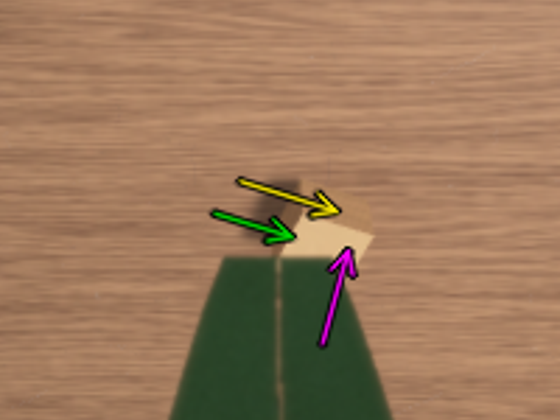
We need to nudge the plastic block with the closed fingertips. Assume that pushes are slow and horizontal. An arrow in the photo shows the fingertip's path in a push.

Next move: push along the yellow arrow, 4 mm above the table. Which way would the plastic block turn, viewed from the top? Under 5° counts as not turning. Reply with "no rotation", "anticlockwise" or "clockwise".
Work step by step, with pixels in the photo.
The push goes from (240, 181) to (336, 211).
In the photo, it goes mostly right.
The center of mass is at (320, 234). Projected to the push's height, it's at (320, 225).
The push's line passes above the center of mass.
Pushing right, above the center of mass, turns it clockwise.
Answer: clockwise
